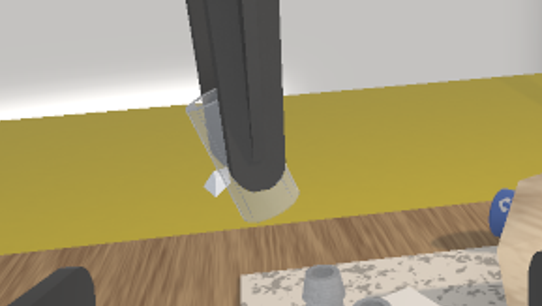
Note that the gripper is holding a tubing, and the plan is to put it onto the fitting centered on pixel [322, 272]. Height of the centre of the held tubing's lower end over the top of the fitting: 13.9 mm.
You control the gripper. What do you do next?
Tilt the tubing's back end 20° right and 3° farther from the camera, pivoting on its bottom. Shift the tubing 12 mm right and 15 mm closer to the camera. Then slide it straight on.
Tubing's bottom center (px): (271, 205)
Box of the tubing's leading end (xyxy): [243, 188, 299, 223]
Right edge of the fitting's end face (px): (339, 270)
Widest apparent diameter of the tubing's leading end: 62 px
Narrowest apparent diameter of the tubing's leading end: 23 px
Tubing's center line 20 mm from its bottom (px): (239, 142)
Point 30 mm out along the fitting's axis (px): (314, 162)
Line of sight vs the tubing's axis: 68°
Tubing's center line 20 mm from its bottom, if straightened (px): (264, 134)
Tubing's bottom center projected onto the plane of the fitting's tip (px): (275, 251)
